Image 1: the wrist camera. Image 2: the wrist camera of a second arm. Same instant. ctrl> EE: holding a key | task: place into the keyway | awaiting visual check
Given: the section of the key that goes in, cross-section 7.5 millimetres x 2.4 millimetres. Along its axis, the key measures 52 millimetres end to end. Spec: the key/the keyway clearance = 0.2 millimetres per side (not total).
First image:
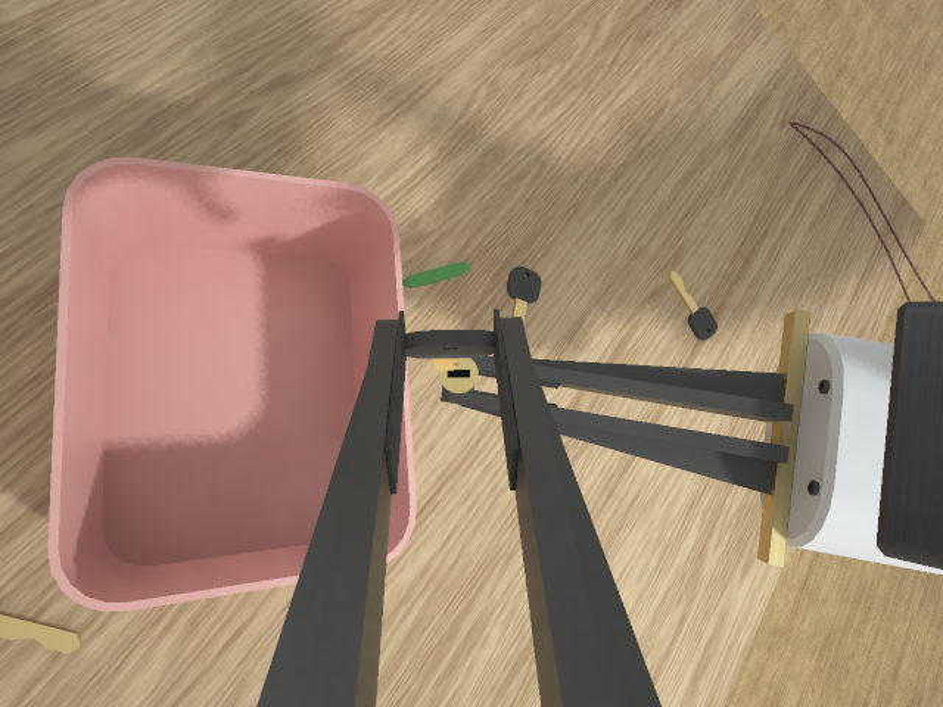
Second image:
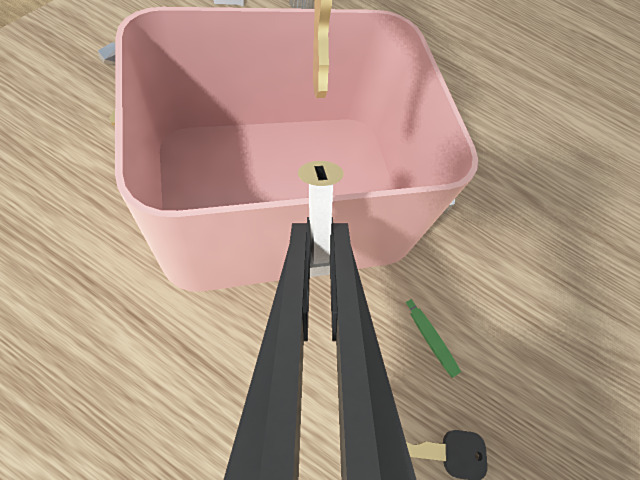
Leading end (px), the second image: [319, 96]
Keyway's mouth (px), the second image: [320, 173]
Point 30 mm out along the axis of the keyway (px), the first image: [459, 363]
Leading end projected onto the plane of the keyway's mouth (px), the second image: [318, 165]
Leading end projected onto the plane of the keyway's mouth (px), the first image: [445, 373]
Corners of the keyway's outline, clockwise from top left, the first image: [446, 369], [470, 369], [470, 377], [446, 377]
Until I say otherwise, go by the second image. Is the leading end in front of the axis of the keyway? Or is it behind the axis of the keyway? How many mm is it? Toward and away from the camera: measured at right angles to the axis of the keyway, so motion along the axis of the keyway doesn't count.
4.2 mm behind
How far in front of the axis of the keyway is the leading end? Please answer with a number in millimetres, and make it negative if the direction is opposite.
-4.2
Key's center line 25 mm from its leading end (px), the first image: [447, 355]
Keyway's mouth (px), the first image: [458, 373]
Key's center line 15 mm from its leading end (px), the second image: [321, 35]
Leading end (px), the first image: [445, 366]
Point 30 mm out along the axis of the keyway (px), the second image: [322, 67]
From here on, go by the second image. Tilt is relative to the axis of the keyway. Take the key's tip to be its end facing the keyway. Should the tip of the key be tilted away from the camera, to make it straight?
No
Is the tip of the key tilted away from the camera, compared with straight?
Yes
